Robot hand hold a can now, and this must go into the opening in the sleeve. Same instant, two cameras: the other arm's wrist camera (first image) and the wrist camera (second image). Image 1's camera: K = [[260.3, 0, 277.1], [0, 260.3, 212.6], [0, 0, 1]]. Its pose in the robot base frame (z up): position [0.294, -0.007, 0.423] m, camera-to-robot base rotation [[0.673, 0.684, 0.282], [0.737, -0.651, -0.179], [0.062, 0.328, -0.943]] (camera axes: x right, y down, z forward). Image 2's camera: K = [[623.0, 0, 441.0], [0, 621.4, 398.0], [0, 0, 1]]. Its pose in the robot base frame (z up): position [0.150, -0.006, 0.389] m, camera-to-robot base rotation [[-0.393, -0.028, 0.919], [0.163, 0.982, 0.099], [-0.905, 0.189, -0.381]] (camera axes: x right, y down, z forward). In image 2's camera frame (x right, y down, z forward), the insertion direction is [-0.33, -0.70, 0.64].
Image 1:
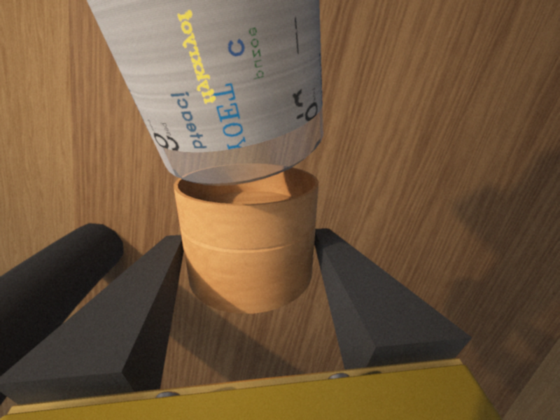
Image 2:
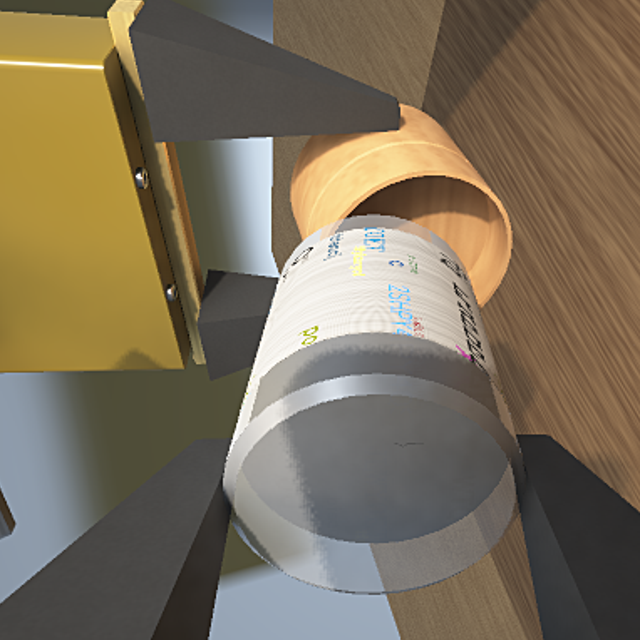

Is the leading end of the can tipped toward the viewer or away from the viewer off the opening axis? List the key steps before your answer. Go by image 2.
Leading end at (376, 307)
50 mm back along its center line: (377, 436)
If it were straight, that would be at (444, 464)
The difference has a component of 43.1 px toward the viewer
At about 3.24 px/mm, that's 43.1 / 3.24 = 13.3 mm
Its rear end leans asin(13.3 / 50) = 15° that way, so its leading end points away from the viewer
Answer: away

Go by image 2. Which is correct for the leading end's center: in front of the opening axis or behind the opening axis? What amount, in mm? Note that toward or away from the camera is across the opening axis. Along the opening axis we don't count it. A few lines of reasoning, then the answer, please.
Image 2: leading end at (376, 307), opening at (419, 266)
Image 1: leading end at (245, 145), opening at (248, 179)
Let g be the gap along the axis, d the offset away from image 2's camera, and s the offset to the right in image 2
s ≈ -14.2 mm
In image 2 it looks 3.6 mm out along the axis: 0.63 g + 0.78 d + 0.05 s = 3.6
In image 1 it looks 10.3 mm out along the axis: 0.96 g + 0.11 d + 0.26 s = 10.3
Solving: g = 15.4 mm, d = -6.9 mm
Answer: 6.9 mm in front

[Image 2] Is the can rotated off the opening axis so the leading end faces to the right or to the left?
right
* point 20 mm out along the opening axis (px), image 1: (246, 124)
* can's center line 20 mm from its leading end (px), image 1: (228, 73)
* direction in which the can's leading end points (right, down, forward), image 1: [0.14, 0.76, 0.63]
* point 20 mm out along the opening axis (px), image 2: (443, 312)
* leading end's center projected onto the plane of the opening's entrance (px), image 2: (361, 271)
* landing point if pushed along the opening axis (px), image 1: (247, 193)

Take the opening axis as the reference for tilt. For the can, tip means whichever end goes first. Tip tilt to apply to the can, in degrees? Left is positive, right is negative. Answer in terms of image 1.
+10°

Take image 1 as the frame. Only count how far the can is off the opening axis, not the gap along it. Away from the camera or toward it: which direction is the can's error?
Toward the camera.

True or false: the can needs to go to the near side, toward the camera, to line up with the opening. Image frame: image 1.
False
